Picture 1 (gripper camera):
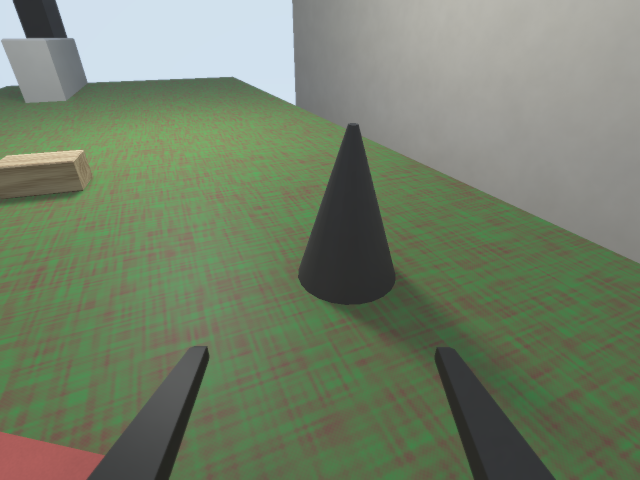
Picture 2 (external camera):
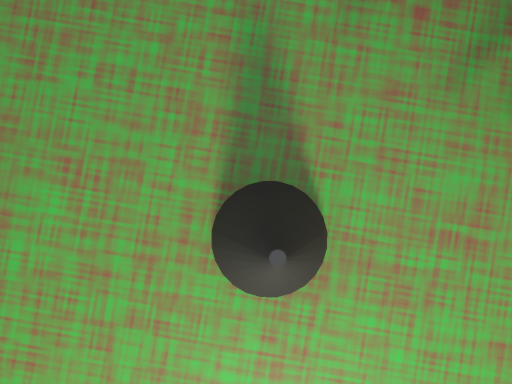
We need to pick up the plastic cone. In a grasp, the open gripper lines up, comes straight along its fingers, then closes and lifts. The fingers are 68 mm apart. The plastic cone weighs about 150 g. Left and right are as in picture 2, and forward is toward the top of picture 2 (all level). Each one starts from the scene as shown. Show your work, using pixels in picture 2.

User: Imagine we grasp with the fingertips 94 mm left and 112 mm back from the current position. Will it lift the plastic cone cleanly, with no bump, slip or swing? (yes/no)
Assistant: Open fingertips: (213, 217) and (337, 299)
Their height above the table: 73 mm
Way in: clear.
The fingers overlap it by 18 mm from their tips.
Width at the pads: 29 mm
Once gripped, the pads press on it about 15° from head-on.
Weight: about 150 g
Center of mass: (270, 242)
The pads can hold that.
Answer: yes

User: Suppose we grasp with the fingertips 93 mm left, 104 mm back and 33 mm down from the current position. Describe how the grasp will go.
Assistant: Open fingertips: (222, 201) and (327, 272)
Their height above the table: 40 mm
Way in: clear.
The fingers overlap it by 21 mm from their tips.
Width at the pads: 48 mm
Once gripped, the pads press on it about 20° from head-on.
Weight: about 150 g
Center of mass: (270, 242)
The pads can hold that.
Answer: It's held firmly, and lifts cleanly.
